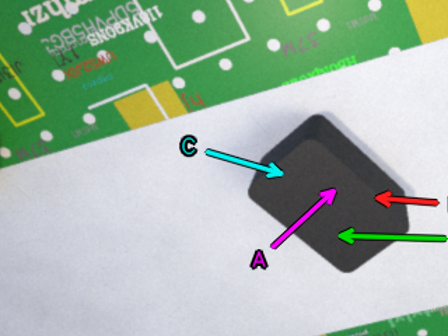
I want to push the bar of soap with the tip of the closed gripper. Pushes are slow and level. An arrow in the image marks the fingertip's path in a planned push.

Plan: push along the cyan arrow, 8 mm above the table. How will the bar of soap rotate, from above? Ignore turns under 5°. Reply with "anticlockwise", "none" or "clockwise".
none
